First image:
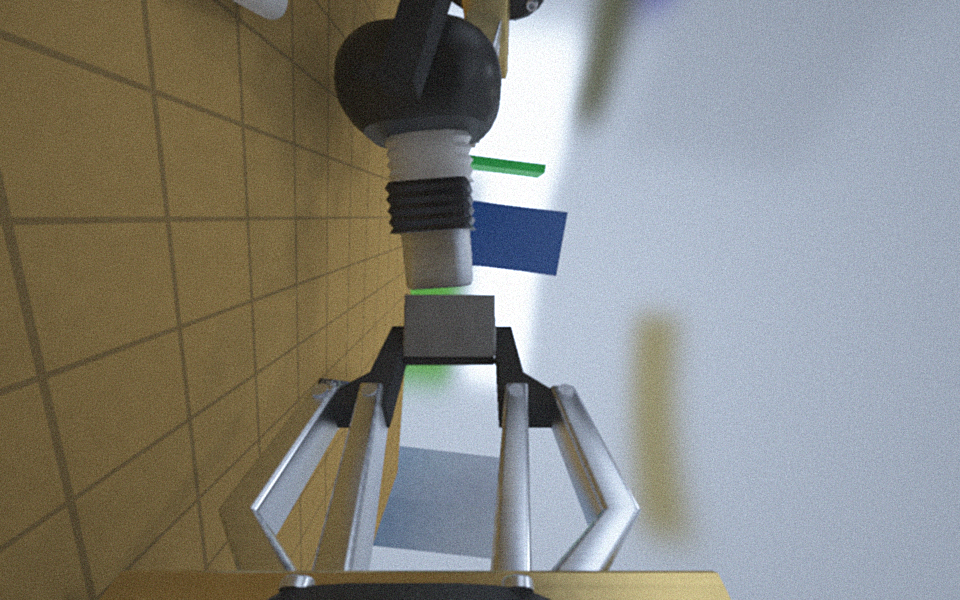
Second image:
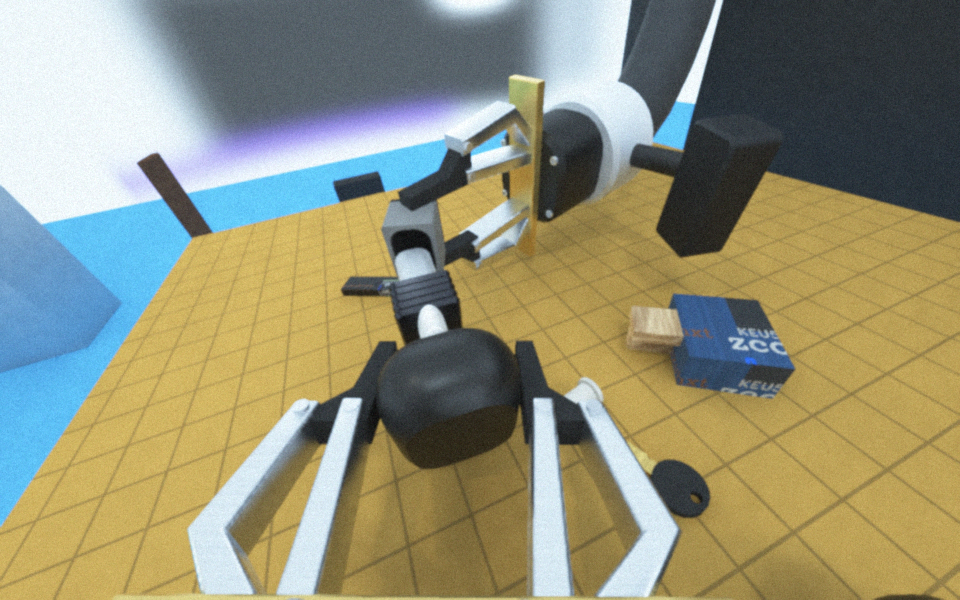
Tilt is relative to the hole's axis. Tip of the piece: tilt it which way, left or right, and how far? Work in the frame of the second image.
17° to the right
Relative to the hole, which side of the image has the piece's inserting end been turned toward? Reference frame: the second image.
Left
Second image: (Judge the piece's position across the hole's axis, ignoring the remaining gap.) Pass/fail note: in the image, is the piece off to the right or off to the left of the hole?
Off to the right
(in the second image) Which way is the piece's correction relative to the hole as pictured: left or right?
Left
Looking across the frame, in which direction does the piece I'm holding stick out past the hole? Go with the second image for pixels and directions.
To the right.
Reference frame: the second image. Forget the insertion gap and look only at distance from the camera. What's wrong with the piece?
Too far from the camera.
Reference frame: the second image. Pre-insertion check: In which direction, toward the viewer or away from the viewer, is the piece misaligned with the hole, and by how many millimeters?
Away from the viewer, 4.5 mm
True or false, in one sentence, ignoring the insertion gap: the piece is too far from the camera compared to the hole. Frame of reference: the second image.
True, it is too far from the camera.
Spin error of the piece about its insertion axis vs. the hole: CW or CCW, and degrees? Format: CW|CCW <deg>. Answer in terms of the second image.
CW 2
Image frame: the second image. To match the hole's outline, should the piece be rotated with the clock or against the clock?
against
